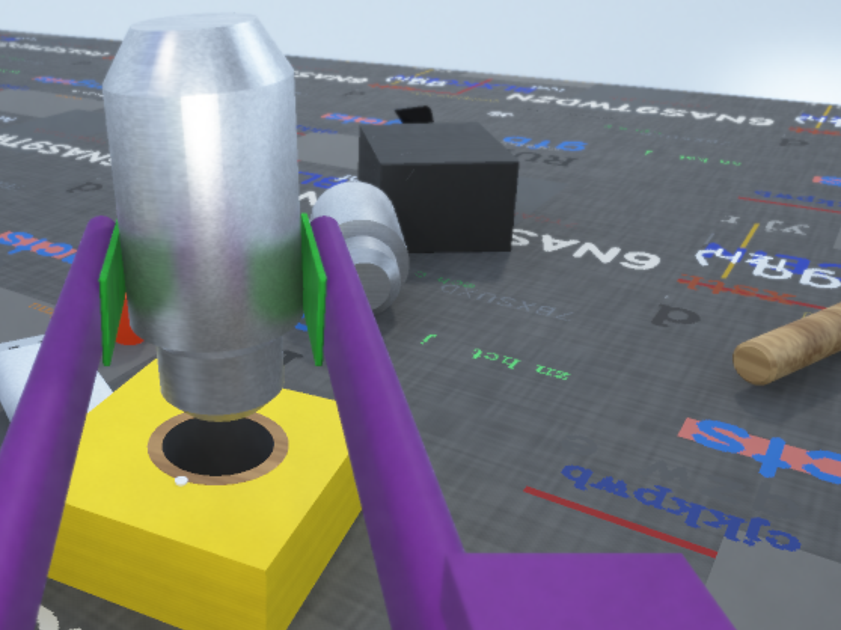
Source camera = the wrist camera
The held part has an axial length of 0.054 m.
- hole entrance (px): (218, 443)
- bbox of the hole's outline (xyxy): [162, 414, 274, 476]
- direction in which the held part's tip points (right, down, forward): [0.07, 0.93, 0.35]

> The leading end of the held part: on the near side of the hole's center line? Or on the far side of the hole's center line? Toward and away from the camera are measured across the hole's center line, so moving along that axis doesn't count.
near side

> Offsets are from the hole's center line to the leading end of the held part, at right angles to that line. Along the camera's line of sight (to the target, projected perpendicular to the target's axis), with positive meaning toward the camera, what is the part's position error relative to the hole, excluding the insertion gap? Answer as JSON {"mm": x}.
{"mm": 14}
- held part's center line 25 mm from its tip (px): (210, 239)
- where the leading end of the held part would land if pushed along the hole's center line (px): (225, 493)

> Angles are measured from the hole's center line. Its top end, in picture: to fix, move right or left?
right
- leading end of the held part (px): (223, 398)
